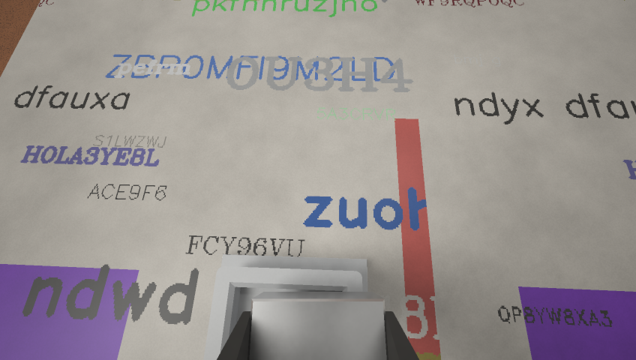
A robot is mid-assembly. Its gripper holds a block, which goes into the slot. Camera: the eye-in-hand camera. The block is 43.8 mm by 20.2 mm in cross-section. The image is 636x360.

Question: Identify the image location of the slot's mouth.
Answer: (285, 319)
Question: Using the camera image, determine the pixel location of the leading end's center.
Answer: (317, 319)
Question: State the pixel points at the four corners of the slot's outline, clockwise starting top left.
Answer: (233, 287), (342, 291), (342, 354), (225, 349)
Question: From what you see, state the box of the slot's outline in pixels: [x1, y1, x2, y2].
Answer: [225, 287, 342, 354]
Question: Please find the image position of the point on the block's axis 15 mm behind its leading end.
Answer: (317, 328)
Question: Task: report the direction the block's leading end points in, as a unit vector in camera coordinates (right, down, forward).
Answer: [0.00, 0.29, 0.96]
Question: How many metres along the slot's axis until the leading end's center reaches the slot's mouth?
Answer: Hard to tell from nearly end-on: about 0.0000 to 0.0090 m. A side view would help.
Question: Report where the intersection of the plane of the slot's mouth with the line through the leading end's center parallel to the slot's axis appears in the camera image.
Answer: (318, 317)
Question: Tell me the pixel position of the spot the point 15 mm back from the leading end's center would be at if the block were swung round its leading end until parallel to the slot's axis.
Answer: (316, 326)
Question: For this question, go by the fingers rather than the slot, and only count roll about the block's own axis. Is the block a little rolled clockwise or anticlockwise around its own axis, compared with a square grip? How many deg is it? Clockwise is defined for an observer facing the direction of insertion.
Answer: 0.0 deg
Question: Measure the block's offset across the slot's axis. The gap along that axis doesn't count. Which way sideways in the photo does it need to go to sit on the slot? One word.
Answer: left
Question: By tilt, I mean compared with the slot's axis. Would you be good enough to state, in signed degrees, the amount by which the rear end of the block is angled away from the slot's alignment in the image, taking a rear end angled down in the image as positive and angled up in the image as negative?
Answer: +2.4°
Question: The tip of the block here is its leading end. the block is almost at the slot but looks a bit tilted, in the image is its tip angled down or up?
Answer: its tip is angled up.
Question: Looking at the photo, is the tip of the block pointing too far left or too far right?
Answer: It's pointing too far left.
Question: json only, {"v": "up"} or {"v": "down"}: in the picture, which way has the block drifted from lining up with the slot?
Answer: {"v": "up"}
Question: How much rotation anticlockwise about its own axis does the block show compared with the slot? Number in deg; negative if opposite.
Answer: 1.9
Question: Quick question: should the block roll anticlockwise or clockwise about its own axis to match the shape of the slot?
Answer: clockwise
